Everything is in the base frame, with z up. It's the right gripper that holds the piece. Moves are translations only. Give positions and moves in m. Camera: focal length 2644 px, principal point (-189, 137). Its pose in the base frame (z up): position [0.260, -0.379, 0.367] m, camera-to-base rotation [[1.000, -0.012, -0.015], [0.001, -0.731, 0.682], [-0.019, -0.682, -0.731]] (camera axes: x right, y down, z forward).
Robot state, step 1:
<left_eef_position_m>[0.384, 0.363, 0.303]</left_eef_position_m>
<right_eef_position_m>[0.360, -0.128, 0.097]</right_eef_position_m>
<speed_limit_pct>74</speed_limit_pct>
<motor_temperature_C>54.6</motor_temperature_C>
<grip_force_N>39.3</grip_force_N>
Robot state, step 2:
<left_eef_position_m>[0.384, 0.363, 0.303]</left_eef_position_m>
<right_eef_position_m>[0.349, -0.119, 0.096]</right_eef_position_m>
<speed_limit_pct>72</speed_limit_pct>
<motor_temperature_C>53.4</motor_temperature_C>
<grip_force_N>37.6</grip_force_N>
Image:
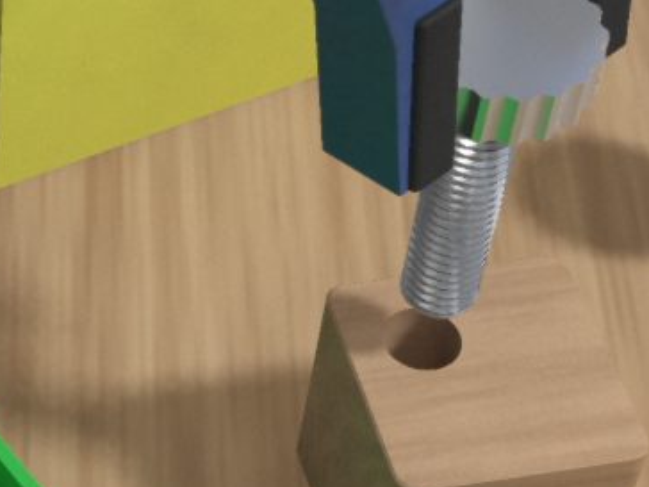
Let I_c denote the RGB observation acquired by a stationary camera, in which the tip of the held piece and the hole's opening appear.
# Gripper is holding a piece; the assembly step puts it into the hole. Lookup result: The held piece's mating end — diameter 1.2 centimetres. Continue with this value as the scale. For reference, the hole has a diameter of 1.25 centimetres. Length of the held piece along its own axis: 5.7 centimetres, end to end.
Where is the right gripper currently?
[0.349, -0.119, 0.096]

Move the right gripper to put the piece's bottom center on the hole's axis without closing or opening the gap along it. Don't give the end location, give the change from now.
[-0.001, 0.000, 0.000]

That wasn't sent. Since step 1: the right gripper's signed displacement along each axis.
[-0.011, 0.009, -0.001]
